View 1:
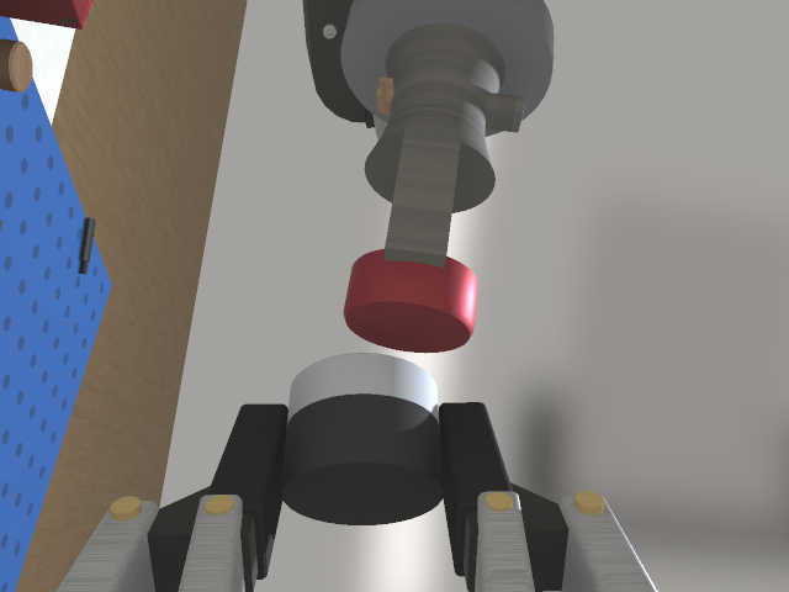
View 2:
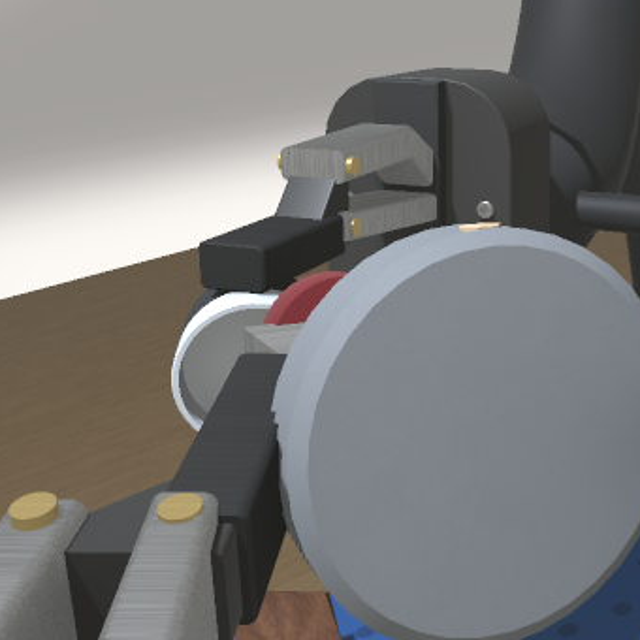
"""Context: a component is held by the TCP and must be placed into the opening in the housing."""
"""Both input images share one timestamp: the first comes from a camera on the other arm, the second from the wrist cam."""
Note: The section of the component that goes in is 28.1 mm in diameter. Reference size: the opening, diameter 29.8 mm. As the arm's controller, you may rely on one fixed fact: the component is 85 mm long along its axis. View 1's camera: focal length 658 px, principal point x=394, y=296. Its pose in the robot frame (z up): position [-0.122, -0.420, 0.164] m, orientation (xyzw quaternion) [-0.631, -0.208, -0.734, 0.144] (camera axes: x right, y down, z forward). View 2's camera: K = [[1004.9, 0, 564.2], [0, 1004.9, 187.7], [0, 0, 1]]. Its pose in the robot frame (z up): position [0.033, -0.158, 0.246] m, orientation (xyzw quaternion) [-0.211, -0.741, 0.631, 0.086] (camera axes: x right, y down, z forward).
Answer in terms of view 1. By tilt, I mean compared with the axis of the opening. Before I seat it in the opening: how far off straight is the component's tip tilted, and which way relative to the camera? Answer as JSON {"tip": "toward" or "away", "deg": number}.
{"tip": "away", "deg": 13}
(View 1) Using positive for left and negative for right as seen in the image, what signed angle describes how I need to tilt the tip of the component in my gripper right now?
-9°
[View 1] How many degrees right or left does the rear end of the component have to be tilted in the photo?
9° left.
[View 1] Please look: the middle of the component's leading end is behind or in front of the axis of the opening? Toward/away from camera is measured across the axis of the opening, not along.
In front
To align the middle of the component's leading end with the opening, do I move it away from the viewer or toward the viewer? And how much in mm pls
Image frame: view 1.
14.7 mm away
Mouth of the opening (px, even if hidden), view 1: x=364, y=392
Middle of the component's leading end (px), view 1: x=407, y=329
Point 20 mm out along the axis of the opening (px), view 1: x=364, y=320
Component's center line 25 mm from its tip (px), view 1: x=421, y=229
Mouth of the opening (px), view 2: x=255, y=377
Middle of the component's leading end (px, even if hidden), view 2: x=328, y=339
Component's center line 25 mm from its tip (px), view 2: x=365, y=360
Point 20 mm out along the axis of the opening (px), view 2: x=251, y=416
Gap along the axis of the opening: 6.6 mm
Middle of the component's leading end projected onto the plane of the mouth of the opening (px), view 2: x=327, y=328
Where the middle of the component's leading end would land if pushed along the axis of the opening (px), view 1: x=408, y=355
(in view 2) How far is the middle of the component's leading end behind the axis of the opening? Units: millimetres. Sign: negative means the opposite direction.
-9.8
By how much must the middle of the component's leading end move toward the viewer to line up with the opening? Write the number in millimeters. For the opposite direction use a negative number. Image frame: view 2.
-9.8
